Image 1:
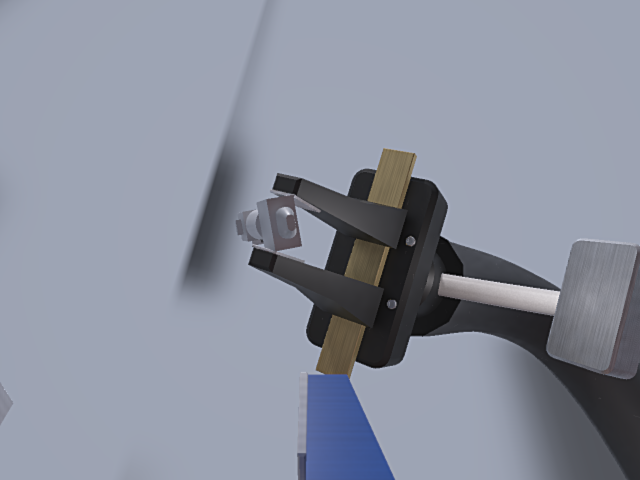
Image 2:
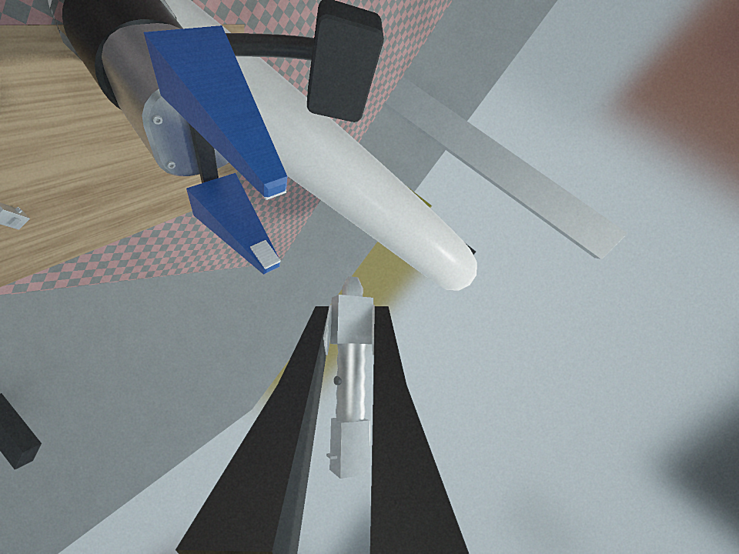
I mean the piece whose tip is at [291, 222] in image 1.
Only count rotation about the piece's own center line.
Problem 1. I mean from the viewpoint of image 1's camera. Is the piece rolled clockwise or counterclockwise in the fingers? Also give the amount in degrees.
28 degrees counterclockwise
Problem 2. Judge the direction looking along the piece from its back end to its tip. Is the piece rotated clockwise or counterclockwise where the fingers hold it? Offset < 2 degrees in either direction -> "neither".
Clockwise
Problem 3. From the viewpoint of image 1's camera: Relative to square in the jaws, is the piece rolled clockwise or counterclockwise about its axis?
Counterclockwise
